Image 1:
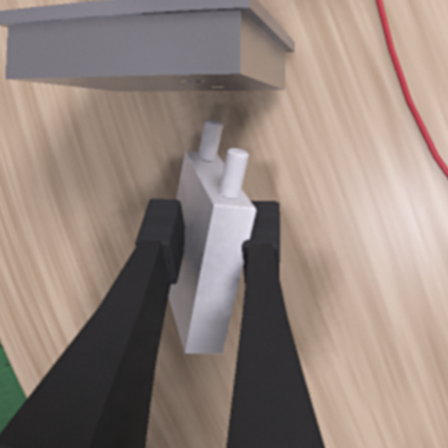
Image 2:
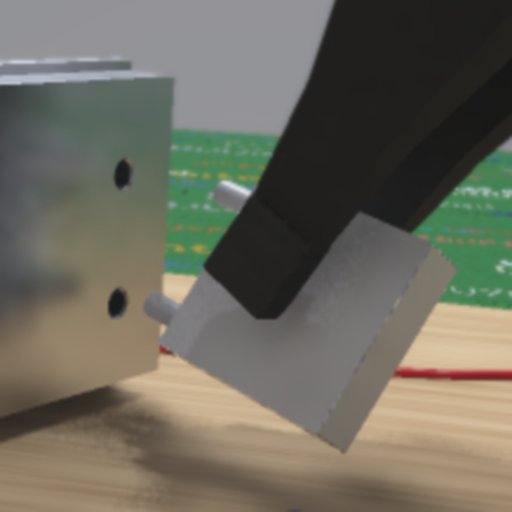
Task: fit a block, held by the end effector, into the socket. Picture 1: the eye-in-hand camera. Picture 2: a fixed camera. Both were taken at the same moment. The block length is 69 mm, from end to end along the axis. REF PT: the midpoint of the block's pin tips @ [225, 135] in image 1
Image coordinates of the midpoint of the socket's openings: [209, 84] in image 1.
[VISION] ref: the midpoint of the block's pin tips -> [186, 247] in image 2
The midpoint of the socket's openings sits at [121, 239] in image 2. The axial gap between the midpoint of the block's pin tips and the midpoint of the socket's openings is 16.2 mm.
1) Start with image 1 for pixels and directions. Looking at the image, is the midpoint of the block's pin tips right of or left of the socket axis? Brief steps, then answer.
Tip at [225, 135], socket at [209, 84]
Gap along the axis ≈ 16.2 mm
Pushed straight in, it lands at [225, 84]
Its miss has a component of 15.6 px right
Scale that way ≈ 3.1 px/mm
Offset = 15.6 / 3.1 = 5.0 mm
Answer: right
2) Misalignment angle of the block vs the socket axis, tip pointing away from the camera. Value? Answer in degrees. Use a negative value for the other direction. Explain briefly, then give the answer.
If it were straight, the block would be seen about 92° from end-on
It's seen about 104° from end-on
Its rear end leans 104 - 92 = 12° away from the camera, so its tip points towards the camera
Answer: -12
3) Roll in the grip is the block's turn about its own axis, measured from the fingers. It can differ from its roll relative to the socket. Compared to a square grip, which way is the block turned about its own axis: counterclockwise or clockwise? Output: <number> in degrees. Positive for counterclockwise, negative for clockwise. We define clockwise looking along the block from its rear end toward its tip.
-21
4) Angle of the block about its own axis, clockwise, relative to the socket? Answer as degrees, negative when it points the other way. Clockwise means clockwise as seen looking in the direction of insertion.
+30
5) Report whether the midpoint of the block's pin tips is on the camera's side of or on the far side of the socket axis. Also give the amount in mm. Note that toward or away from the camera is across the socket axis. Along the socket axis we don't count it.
camera's side, 1.3 mm
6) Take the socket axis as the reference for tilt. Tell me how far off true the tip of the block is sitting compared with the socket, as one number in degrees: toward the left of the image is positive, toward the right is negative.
-12°
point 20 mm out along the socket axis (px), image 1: [209, 146]
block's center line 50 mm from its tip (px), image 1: [197, 269]
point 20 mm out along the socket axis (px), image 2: [187, 251]
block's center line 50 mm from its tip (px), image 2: [328, 319]
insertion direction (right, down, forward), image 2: [-0.84, -0.17, 0.52]
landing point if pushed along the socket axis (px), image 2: [133, 237]
